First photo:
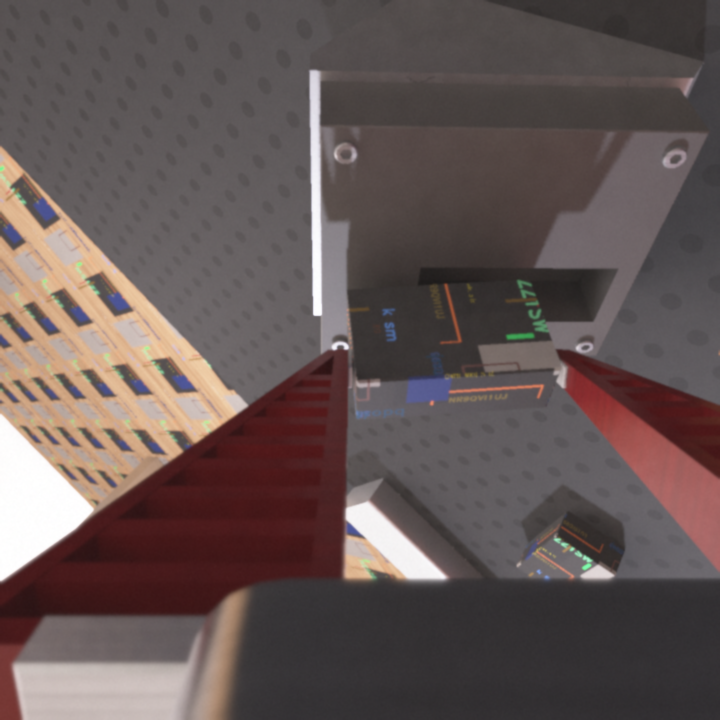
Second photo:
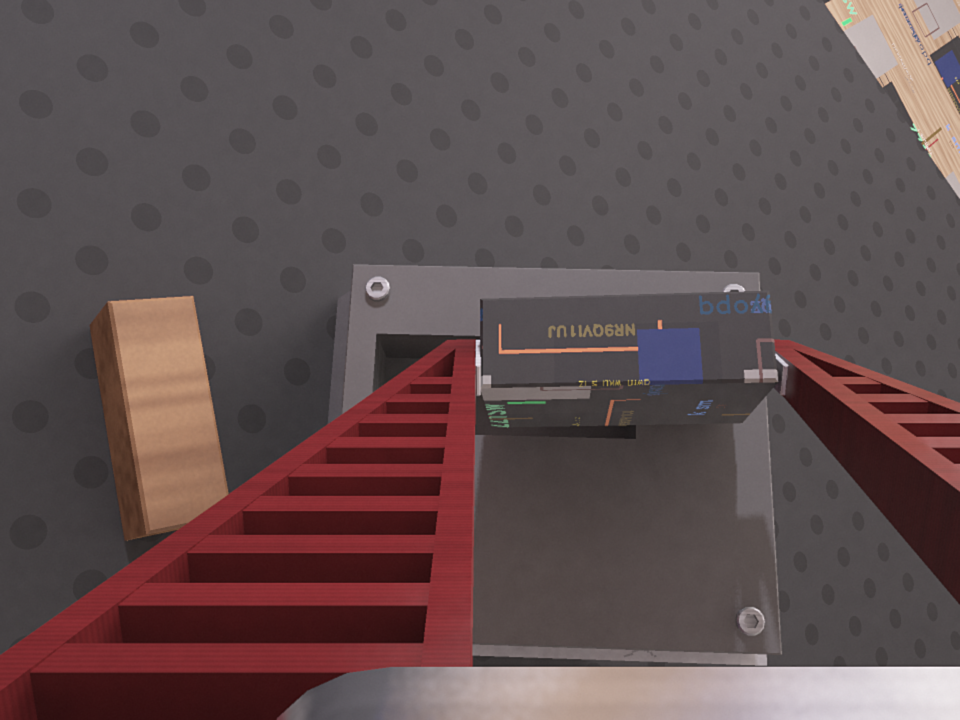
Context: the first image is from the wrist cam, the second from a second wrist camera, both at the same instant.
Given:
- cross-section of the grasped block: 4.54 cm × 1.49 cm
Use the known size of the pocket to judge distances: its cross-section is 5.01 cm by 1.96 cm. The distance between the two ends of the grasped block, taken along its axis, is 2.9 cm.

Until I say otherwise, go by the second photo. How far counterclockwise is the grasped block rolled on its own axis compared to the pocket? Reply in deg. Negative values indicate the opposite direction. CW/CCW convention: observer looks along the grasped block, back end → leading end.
2
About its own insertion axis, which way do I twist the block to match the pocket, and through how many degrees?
Clockwise, through 2 degrees.
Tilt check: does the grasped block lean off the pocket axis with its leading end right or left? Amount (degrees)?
Right, 3°
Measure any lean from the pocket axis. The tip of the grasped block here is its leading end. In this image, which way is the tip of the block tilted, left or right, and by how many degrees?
Right, 3 degrees
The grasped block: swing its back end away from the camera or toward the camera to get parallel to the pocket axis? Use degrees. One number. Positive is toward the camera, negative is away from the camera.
-1
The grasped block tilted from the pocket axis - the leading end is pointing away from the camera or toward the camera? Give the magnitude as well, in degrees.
Away, 1°
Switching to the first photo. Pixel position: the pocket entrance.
[511, 296]
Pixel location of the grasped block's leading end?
[435, 304]
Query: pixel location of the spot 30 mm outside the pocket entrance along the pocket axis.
[535, 387]
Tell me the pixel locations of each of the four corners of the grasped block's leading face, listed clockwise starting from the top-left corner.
[348, 289], [526, 279], [515, 317], [348, 327]
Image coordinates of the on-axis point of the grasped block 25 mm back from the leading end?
[453, 381]
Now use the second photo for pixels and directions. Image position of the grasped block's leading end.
[614, 386]
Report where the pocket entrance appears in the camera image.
[503, 385]
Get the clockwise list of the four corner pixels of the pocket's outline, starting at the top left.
[376, 333], [634, 339], [636, 439], [369, 432]
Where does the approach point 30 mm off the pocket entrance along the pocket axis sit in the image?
[503, 336]
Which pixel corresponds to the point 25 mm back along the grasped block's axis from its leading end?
[623, 346]
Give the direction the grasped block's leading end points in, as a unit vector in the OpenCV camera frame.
[0.08, 0.29, 0.95]
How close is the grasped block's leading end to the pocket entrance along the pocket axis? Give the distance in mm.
4.0 mm
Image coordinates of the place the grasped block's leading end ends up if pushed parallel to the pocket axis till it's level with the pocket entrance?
[611, 392]
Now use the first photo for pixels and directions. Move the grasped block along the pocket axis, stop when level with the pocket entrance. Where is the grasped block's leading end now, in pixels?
[433, 293]
